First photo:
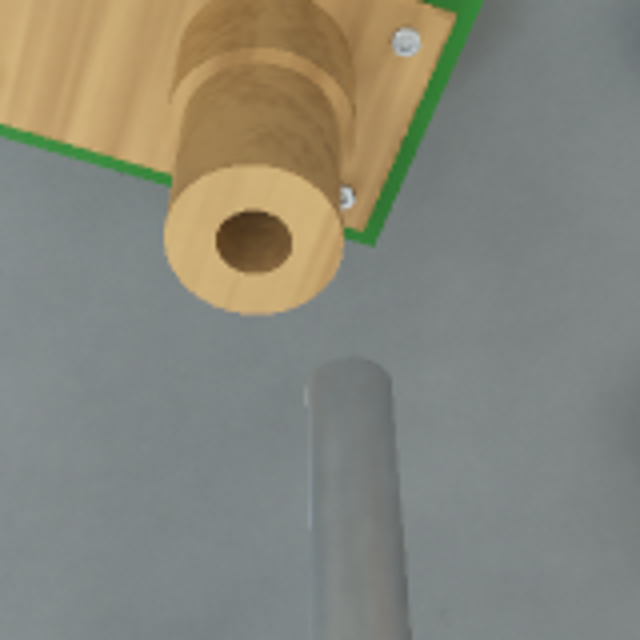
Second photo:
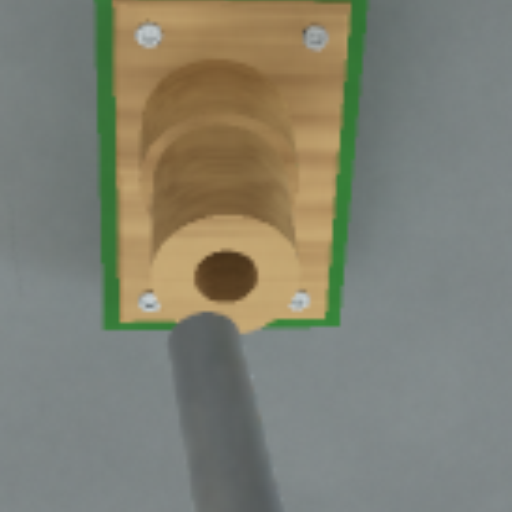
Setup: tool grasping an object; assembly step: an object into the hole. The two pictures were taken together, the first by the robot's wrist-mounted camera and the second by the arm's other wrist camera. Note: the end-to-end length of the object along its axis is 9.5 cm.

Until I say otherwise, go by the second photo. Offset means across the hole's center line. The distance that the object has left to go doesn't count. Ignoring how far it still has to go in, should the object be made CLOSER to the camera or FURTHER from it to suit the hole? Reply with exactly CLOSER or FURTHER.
FURTHER
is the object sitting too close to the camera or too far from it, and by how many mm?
too close to the camera, 10 mm
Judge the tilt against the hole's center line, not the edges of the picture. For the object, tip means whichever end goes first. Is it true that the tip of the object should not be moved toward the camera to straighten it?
No
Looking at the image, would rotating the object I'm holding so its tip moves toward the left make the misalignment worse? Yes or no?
Yes
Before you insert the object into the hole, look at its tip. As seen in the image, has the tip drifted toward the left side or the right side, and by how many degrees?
The left side, 6 degrees
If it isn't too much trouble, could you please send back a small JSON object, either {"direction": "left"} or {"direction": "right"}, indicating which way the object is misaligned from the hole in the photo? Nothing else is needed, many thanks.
{"direction": "left"}
